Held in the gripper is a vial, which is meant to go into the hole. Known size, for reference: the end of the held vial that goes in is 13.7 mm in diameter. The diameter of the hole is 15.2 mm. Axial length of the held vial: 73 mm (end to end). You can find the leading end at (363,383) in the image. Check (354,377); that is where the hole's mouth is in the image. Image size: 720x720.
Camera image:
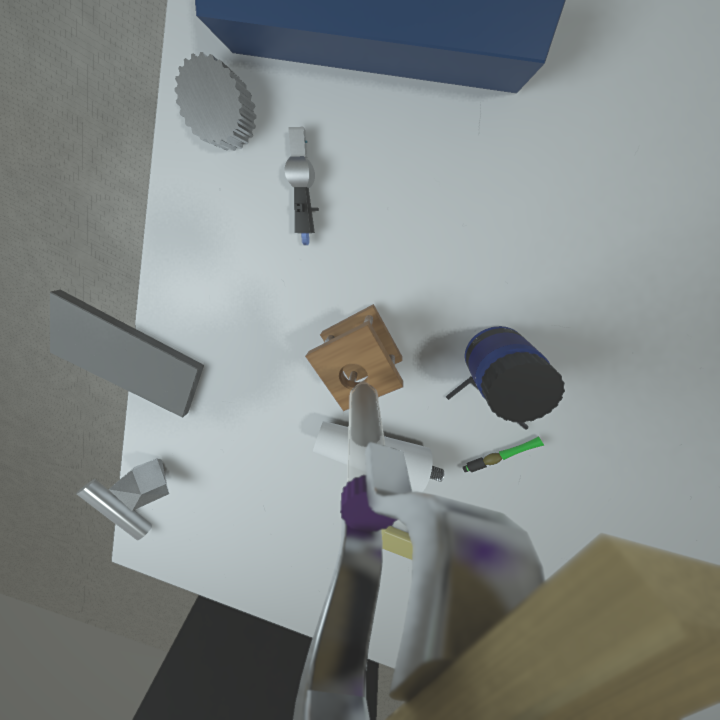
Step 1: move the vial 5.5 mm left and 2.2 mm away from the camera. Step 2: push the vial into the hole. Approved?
Not yet. Swing the vial's tail end 7° left and 3° away from the camera, pivoting on its leading end. Then make that move, and push it straight in.

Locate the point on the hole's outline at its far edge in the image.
(351,388)

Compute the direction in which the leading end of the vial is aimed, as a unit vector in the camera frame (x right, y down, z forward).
[-0.02, -0.42, 0.91]

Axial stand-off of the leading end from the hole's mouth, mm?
7.8 mm

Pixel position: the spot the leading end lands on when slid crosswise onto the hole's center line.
(352,384)

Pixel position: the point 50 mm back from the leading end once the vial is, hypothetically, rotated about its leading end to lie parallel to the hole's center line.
(347,455)
